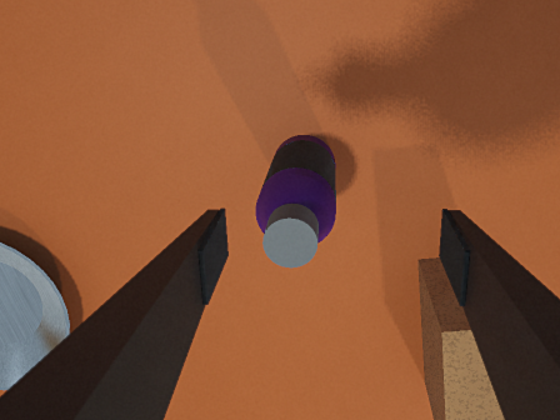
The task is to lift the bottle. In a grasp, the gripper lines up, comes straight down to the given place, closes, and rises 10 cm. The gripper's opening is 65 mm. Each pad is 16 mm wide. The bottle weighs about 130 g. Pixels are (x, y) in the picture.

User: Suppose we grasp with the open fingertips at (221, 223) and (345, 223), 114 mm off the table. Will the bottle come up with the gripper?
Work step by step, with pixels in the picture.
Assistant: Way in: clear.
The fingers overlap it by 10 mm from their tips.
Width at the pads: 27 mm
Once gripped, the pads press on it head-on.
Weight: about 130 g
Center of mass: (299, 191), 7 mm horizontally from the middle of where it's gripped
The pads can hold that.
Answer: Yes.
